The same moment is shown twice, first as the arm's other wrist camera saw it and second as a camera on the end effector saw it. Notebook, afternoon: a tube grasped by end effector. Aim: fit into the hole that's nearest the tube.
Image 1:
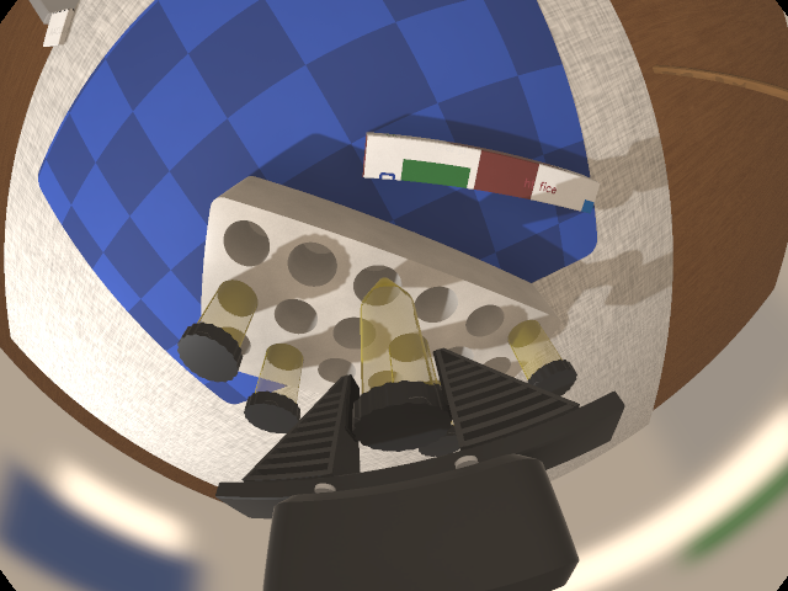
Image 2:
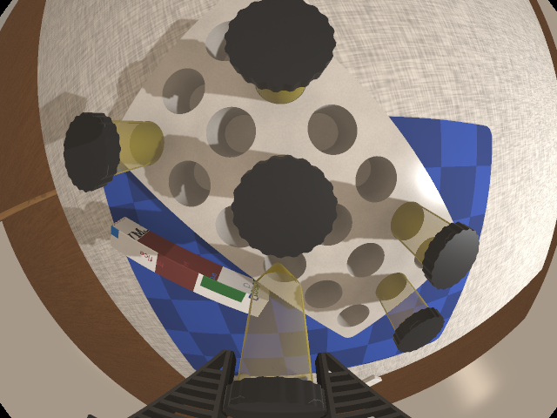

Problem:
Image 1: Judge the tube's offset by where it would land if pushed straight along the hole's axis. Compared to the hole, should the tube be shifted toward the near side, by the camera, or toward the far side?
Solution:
Toward the far side, 2.0 mm.
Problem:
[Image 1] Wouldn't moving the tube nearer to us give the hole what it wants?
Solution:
No
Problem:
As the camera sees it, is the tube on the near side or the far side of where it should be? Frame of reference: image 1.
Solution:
the near side
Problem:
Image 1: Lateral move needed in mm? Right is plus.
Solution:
-3.8 mm
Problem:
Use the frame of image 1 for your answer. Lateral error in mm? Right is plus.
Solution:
3.8 mm
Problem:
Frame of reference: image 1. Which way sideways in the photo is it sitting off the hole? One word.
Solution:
right
